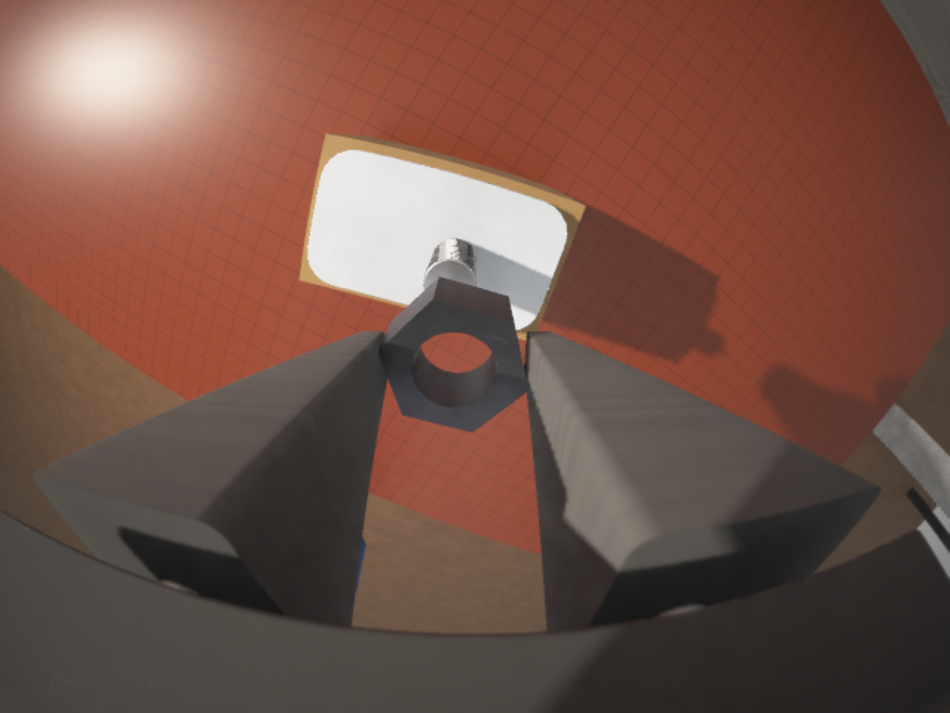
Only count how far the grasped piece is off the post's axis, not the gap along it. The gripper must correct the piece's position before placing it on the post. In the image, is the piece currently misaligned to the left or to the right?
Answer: To the right
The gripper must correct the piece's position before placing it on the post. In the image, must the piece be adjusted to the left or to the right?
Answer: To the left
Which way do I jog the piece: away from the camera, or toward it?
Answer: toward
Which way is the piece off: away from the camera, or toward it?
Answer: away
